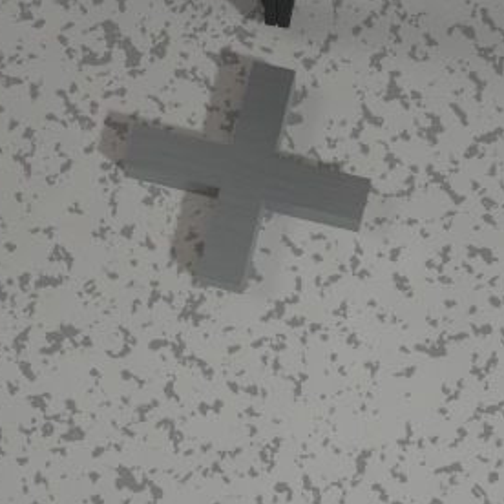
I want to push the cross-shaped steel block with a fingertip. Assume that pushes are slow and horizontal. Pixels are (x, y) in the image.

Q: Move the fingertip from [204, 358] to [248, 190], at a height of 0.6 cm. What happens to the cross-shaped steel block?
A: It slides along with almost no turn.
